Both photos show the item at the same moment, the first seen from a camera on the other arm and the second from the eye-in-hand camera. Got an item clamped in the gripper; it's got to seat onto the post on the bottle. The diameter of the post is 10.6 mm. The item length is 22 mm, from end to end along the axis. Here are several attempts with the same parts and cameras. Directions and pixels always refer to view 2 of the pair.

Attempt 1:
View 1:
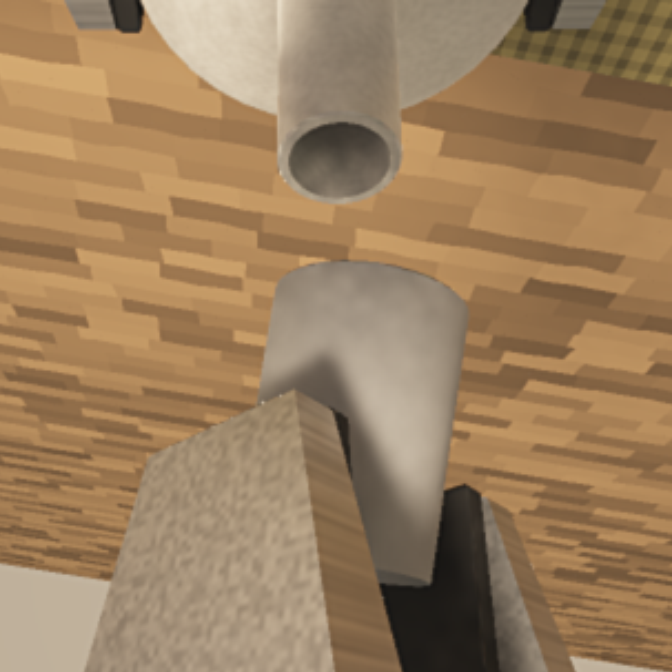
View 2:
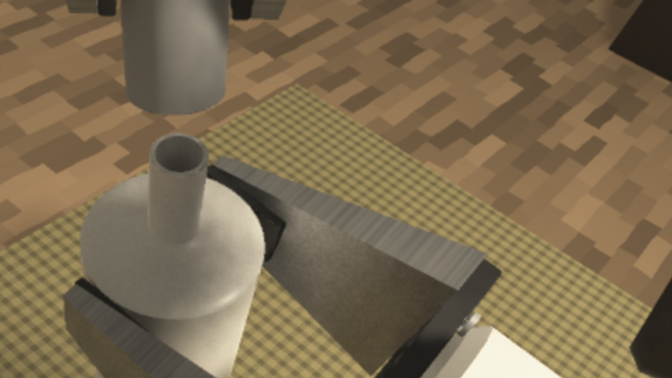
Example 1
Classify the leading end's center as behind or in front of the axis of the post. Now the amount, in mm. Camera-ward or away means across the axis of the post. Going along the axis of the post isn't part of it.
in front, 2.0 mm

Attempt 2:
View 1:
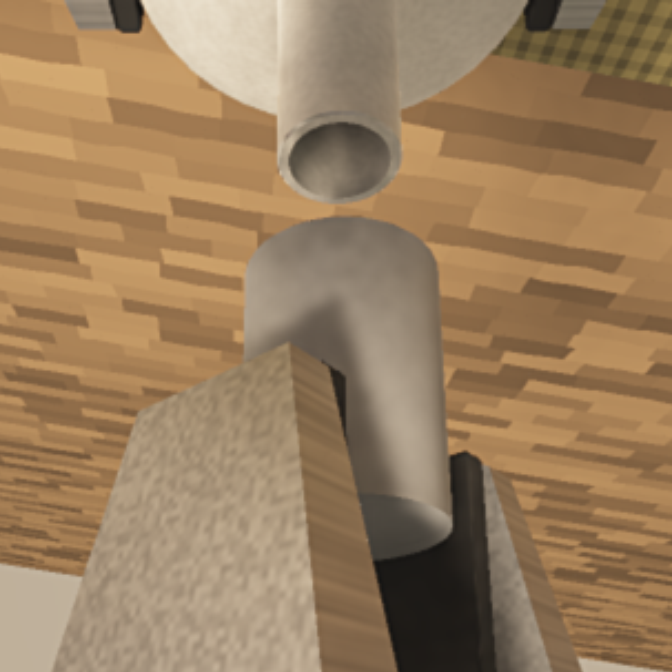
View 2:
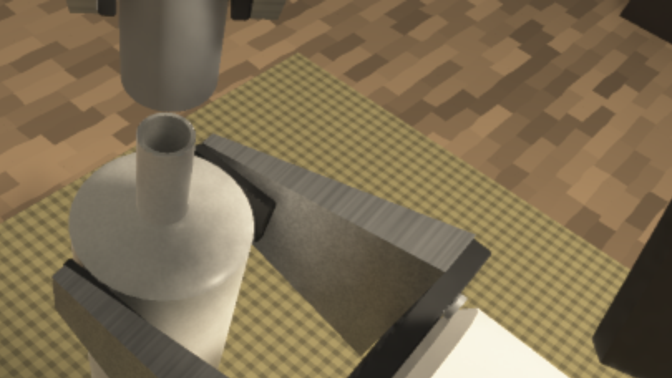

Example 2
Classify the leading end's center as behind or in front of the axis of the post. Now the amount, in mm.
0.0 mm

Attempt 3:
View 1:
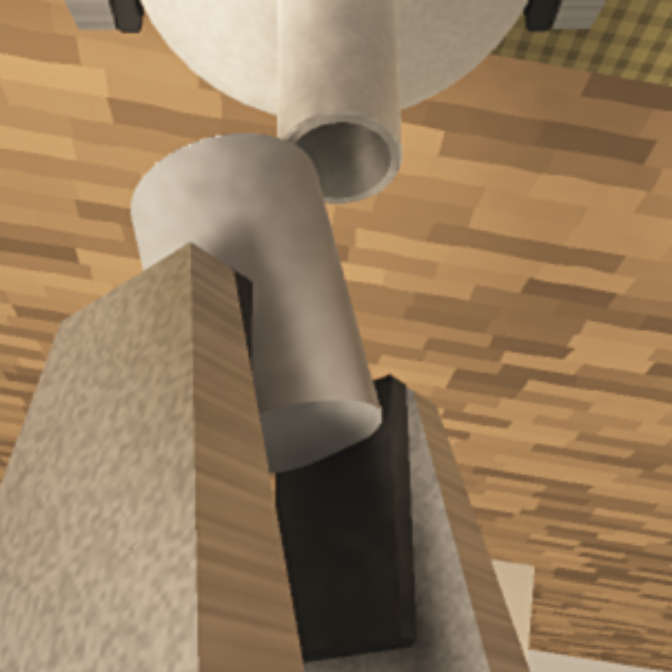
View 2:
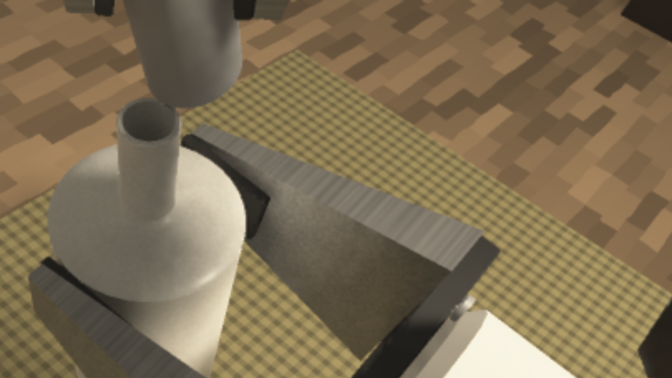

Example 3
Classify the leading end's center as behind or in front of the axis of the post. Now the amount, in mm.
behind, 6.8 mm

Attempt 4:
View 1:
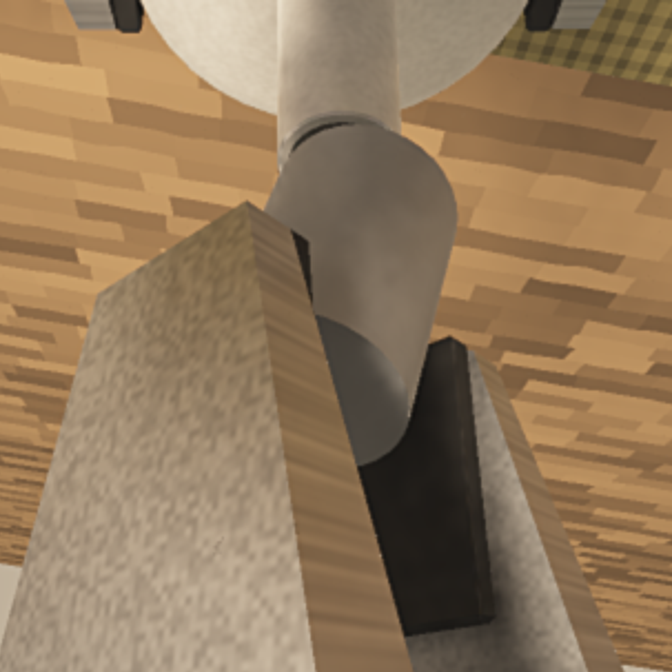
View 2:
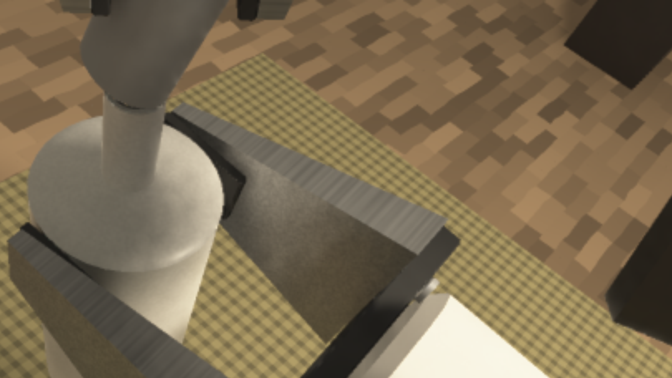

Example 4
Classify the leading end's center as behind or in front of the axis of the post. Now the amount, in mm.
in front, 1.2 mm
